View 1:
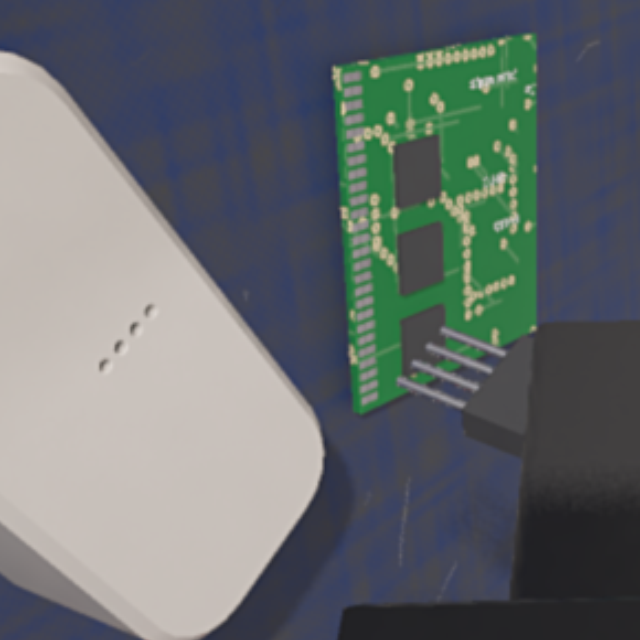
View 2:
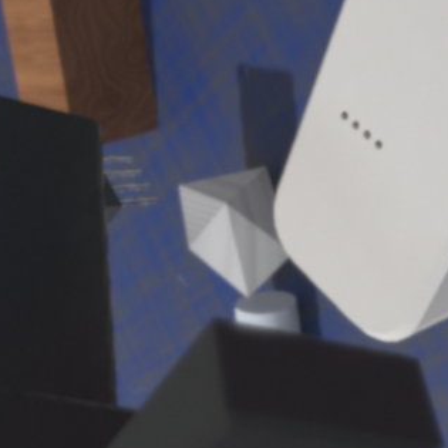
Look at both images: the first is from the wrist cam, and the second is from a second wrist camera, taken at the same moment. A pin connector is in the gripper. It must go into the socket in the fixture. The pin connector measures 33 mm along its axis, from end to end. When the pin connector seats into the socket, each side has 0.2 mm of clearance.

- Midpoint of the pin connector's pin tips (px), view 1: [421, 355]
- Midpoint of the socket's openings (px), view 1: [128, 338]
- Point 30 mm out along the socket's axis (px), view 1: [347, 404]
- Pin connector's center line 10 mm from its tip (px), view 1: [513, 391]
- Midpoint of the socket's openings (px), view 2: [361, 129]
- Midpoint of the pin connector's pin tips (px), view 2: [142, 178]
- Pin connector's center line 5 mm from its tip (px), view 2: [115, 180]
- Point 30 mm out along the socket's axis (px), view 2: [207, 178]
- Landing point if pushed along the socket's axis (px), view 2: [329, 120]
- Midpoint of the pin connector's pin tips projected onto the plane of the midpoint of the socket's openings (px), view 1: [149, 280]
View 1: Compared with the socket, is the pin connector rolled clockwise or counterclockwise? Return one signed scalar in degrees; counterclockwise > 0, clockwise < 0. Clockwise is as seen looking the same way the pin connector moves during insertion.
-12
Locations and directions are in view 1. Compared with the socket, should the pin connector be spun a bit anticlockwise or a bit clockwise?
anticlockwise
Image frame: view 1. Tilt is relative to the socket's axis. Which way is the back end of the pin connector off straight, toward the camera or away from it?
Away from the camera, by 12°.
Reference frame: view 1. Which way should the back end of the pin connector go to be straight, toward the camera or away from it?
Toward the camera, by 12°.
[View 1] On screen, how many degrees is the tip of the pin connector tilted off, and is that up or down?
5°, up
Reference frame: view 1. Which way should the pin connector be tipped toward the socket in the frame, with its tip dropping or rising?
dropping
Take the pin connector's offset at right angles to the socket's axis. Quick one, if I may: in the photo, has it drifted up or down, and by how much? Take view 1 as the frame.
Up, 6.5 mm
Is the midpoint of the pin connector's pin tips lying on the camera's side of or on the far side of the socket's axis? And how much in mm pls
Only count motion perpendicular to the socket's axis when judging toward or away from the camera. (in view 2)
Far side, 6.0 mm
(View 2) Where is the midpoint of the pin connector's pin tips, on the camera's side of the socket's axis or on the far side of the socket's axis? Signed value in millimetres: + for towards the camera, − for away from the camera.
-6.0
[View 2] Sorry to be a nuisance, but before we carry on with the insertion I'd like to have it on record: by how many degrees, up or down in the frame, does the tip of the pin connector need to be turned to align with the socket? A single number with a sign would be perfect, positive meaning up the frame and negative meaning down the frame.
+10°
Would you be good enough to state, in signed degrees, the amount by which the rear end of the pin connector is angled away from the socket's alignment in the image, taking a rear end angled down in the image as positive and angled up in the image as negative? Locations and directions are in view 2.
-10°
